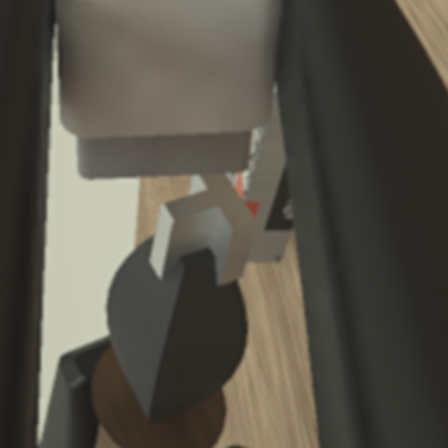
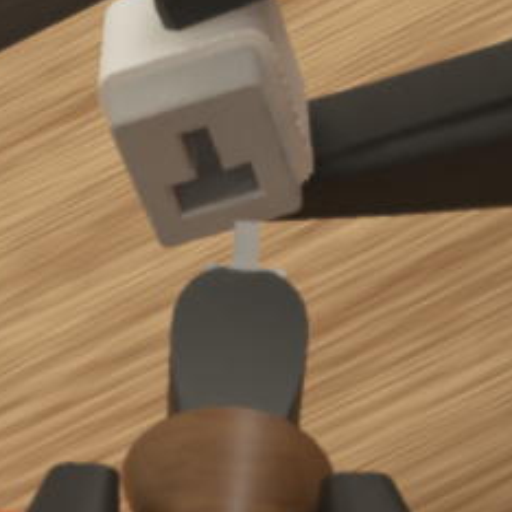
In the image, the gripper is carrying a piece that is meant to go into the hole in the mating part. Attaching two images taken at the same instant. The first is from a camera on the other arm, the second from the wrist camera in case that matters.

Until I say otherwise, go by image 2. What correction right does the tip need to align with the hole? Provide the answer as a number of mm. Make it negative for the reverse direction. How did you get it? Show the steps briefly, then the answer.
Tip at [245, 256], hole at [207, 169]
Gap along the axis ≈ 10.2 mm
Pushed straight in, it lands at [243, 199]
Its miss has a component of 34.6 px right
Scale that way ≈ 9.65 px/mm
Offset = 34.6 / 9.65 = 3.6 mm
=> -3.6
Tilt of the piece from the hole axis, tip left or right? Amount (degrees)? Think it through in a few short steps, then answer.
Tip at [245, 256]
30 mm back along its center line: [232, 436]
If it were straight, that would be at [252, 458]
The difference has a component of 20.5 px left
At about 11.71 px/mm, that's 20.5 / 11.71 = 1.8 mm
Its back end leans asin(1.8 / 30) = 3° that way, so its tip points right
=> 3 degrees right
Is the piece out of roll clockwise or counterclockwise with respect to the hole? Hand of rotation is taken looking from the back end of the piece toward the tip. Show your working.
Across its tip, its midline runs from [206, 253] to [284, 259]
Matched to the hole, that would run from [208, 266] to [282, 246]
So it's rolled about 22° clockwise
=> clockwise
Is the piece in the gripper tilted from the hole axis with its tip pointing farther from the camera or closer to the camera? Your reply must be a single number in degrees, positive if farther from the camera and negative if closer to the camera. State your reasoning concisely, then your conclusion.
Tip at [245, 256]
30 mm back along its center line: [232, 436]
If it were straight, that would be at [252, 458]
The difference has a component of 21.6 px closer to the camera
At about 8.73 px/mm, that's 21.6 / 8.73 = 2.5 mm
Its back end leans asin(2.5 / 30) = 5° that way, so its tip points farther from the camera
=> +5
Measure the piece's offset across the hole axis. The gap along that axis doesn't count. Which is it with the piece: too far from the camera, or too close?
Too far from the camera, 3.7 mm.
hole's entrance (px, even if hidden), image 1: [157, 115]
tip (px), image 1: [202, 200]
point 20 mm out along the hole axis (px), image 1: [153, 246]
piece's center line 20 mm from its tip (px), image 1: [177, 316]
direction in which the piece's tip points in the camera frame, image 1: [0.11, -0.75, -0.65]
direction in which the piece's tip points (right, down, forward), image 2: [0.04, -0.65, 0.76]
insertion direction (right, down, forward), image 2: [-0.02, -0.71, 0.70]
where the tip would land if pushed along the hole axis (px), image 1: [207, 131]
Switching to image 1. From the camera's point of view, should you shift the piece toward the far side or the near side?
The far side
